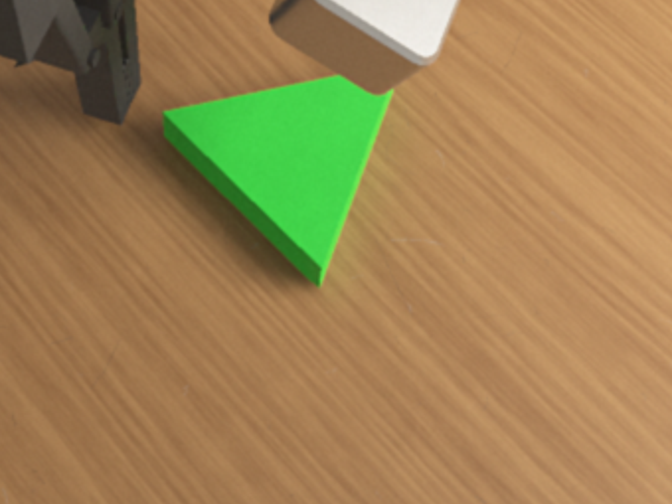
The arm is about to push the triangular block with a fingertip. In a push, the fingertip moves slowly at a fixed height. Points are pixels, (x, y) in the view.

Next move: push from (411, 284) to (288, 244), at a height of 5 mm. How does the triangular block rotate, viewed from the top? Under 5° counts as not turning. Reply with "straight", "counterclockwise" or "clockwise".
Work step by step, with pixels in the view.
In the view, it goes mostly left.
The center of mass is at (293, 156).
The push's line passes below the center of mass.
Pushing left, below the center of mass, turns it clockwise.
Answer: clockwise
